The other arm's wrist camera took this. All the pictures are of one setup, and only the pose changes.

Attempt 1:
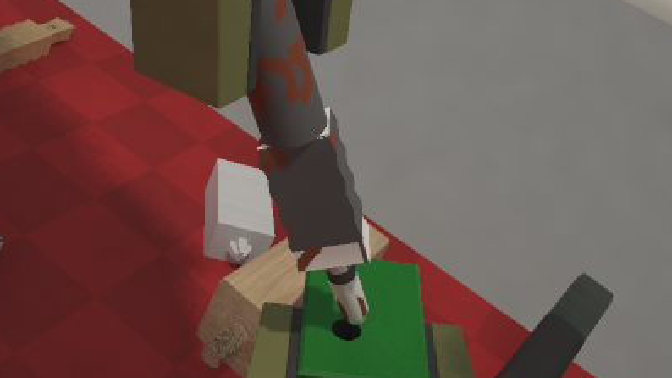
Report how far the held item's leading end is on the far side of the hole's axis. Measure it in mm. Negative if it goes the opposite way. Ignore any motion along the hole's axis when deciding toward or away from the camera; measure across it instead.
-0.4
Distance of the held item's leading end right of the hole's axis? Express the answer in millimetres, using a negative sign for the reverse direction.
1.4
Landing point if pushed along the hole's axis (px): (354, 333)
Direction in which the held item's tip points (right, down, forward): [0.29, 0.84, 0.46]

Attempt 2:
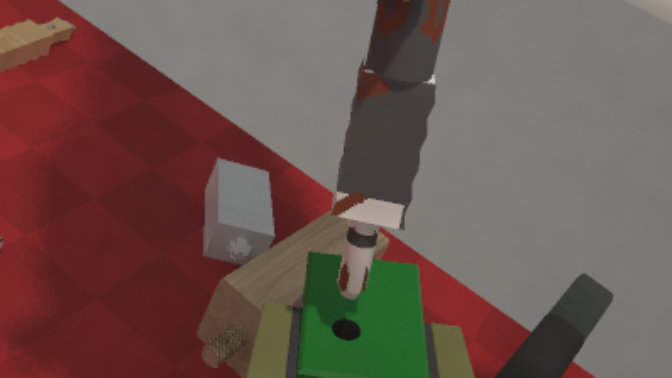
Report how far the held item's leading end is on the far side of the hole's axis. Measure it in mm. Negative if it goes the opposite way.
-1.1
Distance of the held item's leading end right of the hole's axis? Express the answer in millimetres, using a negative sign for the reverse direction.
-0.3
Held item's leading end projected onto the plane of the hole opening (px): (343, 334)
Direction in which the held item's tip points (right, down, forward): [-0.15, 0.93, 0.33]

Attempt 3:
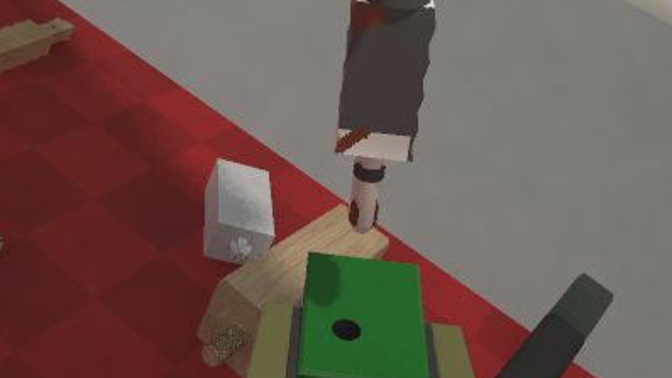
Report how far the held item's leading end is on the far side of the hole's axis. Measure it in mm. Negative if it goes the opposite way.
0.0
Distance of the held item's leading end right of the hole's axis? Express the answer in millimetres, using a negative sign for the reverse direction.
0.0
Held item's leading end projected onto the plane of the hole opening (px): (346, 329)
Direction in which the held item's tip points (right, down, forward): [-0.06, 0.89, 0.45]

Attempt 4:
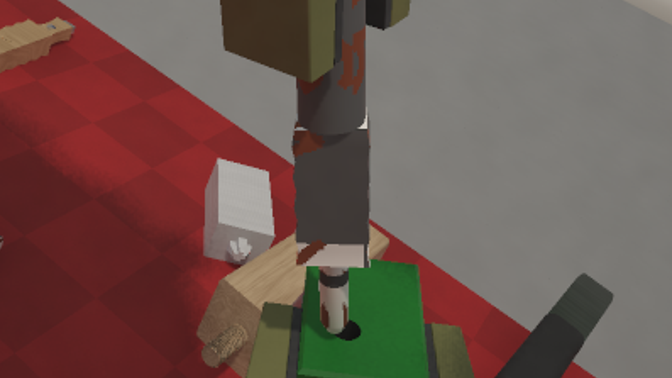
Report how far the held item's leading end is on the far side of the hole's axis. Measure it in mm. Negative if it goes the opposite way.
-1.8
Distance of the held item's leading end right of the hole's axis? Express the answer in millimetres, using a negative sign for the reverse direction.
-1.9
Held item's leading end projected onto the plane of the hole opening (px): (333, 335)
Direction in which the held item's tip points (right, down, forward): [0.05, 0.91, 0.41]
